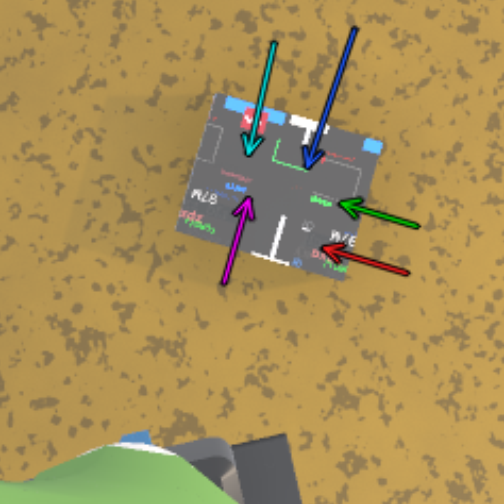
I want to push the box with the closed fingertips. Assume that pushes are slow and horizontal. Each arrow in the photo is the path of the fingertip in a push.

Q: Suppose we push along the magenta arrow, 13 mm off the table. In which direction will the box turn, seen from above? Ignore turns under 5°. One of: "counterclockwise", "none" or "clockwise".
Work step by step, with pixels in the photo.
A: The push goes from (224, 282) to (248, 199).
In the photo, it goes mostly up.
The center of mass is at (277, 185).
The push's line passes left of the center of mass.
Pushing up, left of the center of mass, turns it clockwise.
Answer: clockwise
